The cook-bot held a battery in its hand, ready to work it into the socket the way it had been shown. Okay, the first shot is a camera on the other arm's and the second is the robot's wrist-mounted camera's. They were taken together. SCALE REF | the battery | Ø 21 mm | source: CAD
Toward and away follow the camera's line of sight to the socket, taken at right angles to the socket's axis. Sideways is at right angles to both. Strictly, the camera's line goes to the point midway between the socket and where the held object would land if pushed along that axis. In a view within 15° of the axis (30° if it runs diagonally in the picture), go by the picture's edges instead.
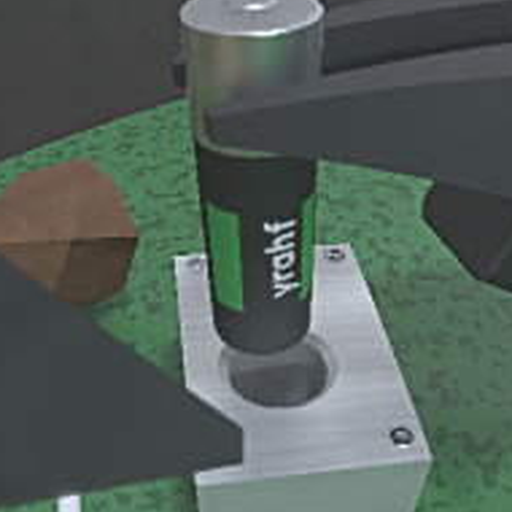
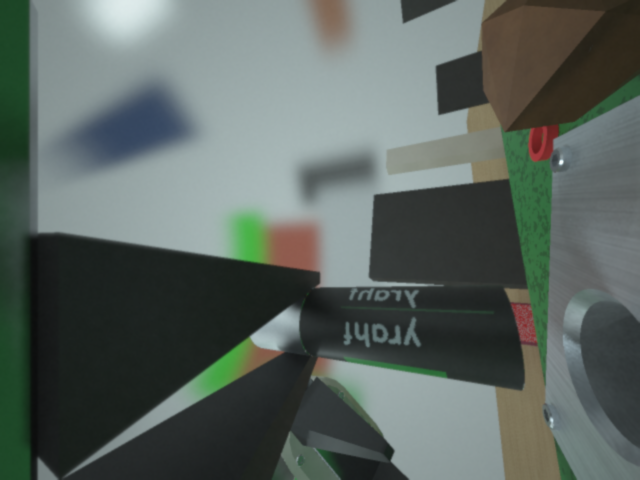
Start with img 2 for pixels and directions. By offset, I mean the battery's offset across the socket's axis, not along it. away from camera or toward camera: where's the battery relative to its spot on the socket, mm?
away from camera, 2.1 mm
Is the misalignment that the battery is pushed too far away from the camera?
Yes
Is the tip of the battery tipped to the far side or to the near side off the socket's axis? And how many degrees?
Near side, 5°
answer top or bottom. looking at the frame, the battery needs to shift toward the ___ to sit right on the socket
bottom
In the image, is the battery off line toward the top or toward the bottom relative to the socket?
Toward the top
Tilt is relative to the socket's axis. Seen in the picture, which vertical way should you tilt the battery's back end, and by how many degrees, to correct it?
Up, 3°
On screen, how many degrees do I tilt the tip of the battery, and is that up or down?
3°, down
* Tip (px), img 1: (261, 319)
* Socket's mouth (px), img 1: (277, 364)
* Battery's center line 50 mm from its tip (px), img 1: (255, 116)
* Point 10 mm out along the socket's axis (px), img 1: (279, 331)
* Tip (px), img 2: (510, 334)
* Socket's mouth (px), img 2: (602, 365)
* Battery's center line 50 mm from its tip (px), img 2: (314, 320)
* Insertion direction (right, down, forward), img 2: [0.90, -0.03, -0.44]
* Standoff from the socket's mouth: 12.1 mm
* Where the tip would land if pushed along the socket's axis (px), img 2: (590, 343)
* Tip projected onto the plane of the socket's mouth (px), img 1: (261, 359)
